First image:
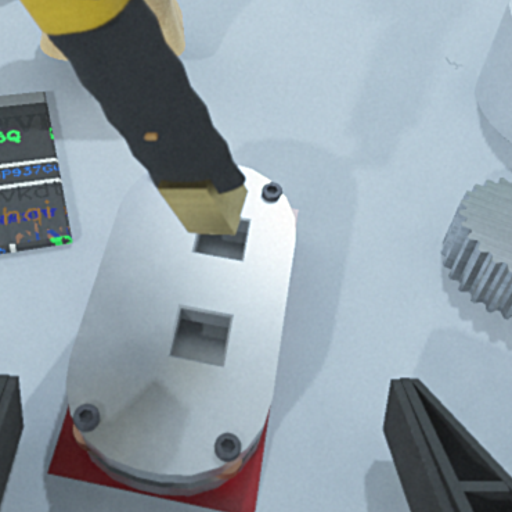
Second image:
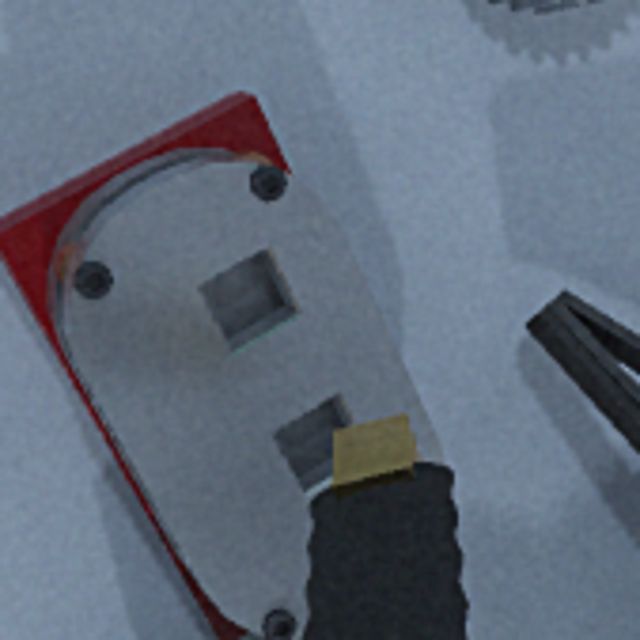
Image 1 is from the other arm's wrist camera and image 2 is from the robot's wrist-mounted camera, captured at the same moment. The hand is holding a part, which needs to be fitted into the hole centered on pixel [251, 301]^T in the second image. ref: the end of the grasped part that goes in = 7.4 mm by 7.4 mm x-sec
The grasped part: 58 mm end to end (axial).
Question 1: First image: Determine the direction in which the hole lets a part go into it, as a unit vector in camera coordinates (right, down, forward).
[-0.04, 0.60, 0.80]

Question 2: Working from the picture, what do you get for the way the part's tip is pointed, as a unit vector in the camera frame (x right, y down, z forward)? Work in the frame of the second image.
[-0.02, -0.41, 0.91]

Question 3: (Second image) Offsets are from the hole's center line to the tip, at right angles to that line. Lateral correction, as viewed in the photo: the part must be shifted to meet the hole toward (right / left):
Left

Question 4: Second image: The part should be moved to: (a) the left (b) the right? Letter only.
a

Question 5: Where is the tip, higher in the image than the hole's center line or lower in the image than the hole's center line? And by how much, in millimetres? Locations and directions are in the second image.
Lower, 10 mm

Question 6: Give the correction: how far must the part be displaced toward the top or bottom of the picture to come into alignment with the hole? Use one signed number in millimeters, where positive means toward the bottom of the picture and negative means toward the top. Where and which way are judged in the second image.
-10 mm

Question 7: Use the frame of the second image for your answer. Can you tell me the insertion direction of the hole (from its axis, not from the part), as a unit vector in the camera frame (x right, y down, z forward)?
[-0.40, -0.21, 0.89]

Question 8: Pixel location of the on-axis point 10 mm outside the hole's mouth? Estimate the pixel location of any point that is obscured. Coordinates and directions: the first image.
(225, 202)

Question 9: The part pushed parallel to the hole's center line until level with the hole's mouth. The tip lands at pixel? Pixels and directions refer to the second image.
(297, 386)

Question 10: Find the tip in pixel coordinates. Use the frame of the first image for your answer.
(219, 213)

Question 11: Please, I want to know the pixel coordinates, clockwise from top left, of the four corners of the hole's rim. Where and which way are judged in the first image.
(203, 211), (249, 220), (241, 259), (194, 250)

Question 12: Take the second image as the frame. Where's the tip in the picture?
(380, 451)

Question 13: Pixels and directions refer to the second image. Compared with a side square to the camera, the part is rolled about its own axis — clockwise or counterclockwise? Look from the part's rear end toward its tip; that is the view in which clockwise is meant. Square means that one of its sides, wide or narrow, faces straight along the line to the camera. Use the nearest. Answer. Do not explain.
Counterclockwise

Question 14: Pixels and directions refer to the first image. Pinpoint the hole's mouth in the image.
(222, 235)

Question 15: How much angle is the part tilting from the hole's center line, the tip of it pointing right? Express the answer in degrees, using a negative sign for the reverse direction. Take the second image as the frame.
22

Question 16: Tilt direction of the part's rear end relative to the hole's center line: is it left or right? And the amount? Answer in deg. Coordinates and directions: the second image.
Left, 22 degrees

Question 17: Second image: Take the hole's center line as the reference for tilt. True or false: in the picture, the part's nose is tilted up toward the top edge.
True

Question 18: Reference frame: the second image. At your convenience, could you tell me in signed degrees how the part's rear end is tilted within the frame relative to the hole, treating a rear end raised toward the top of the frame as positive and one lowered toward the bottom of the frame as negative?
-11°

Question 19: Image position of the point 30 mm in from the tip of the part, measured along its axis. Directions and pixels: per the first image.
(120, 59)

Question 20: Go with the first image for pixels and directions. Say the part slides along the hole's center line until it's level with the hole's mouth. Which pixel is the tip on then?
(212, 292)

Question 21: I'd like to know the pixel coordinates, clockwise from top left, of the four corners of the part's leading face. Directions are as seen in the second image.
(333, 429), (406, 410), (426, 473), (355, 491)

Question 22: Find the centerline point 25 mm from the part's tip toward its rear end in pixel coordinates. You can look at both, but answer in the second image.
(384, 603)

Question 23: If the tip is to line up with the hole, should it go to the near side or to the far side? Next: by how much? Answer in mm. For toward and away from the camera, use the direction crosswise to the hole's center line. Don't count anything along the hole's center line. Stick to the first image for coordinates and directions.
Far side, 12 mm

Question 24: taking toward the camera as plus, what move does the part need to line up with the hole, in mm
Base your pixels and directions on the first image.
-12 mm
